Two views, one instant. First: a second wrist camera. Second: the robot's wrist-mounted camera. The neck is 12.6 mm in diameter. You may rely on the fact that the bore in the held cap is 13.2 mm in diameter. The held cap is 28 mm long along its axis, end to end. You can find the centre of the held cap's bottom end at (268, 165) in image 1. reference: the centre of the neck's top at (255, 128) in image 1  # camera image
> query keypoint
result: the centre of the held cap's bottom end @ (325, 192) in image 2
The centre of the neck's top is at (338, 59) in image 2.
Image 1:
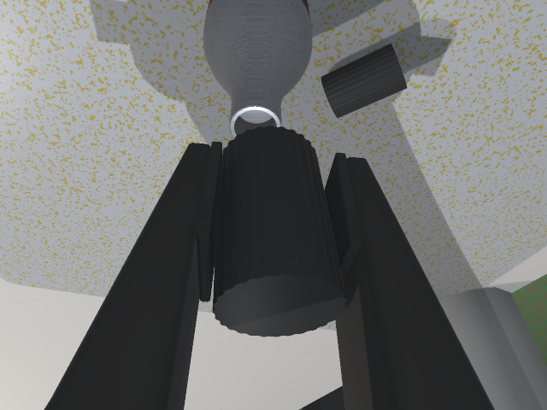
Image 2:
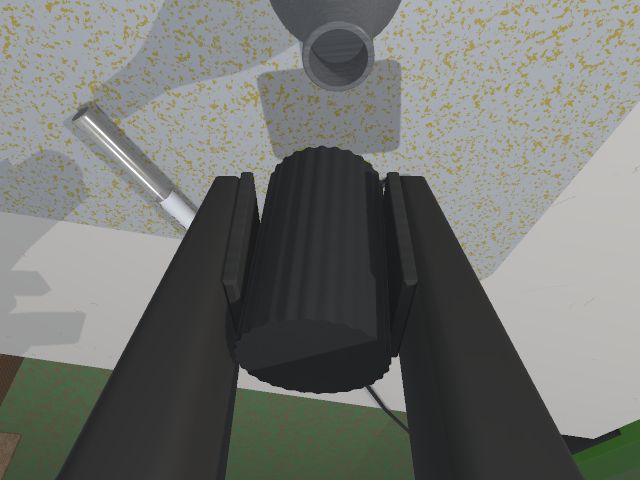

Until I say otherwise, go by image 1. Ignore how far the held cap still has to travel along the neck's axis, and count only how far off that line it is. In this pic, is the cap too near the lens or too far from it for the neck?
Too near
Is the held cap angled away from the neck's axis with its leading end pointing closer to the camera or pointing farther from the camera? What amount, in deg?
0°
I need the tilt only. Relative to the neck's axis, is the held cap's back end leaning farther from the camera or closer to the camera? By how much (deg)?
0°
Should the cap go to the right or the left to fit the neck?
It should go to the left.
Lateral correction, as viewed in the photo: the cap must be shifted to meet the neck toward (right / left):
Left
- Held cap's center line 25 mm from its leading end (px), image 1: (278, 288)
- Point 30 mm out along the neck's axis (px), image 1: (252, 225)
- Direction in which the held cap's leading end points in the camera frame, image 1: [-0.06, -0.75, 0.66]
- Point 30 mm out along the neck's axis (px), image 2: (341, 169)
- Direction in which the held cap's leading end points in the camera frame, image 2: [0.06, -0.74, 0.67]
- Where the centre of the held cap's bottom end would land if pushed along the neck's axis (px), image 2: (326, 108)
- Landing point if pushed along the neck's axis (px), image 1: (268, 93)
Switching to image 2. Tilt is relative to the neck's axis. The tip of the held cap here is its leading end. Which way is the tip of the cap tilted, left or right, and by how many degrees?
Right, 3 degrees
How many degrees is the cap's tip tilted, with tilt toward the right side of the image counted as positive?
3°
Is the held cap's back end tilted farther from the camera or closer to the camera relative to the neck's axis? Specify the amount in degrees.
0°
